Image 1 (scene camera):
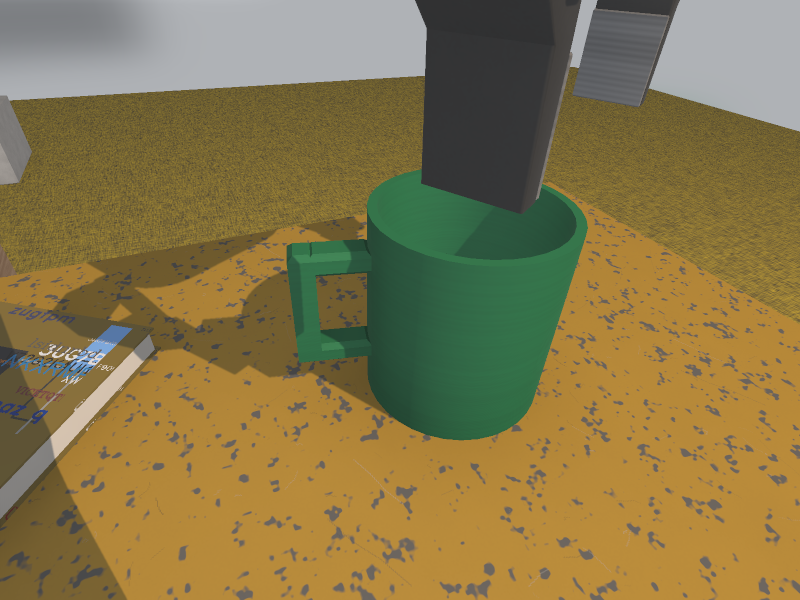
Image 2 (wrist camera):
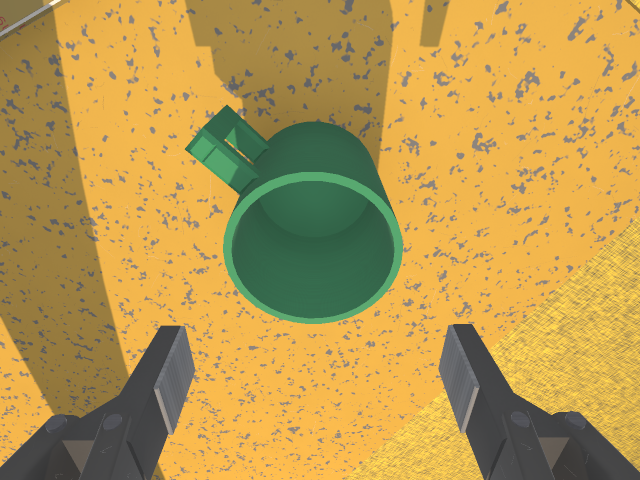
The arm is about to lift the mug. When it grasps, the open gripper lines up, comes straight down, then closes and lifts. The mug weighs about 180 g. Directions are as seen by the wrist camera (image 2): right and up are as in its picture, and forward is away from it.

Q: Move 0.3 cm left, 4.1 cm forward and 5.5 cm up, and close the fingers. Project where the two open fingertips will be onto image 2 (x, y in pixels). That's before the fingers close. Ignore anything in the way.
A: (214, 210) and (409, 210)

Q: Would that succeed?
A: Yes
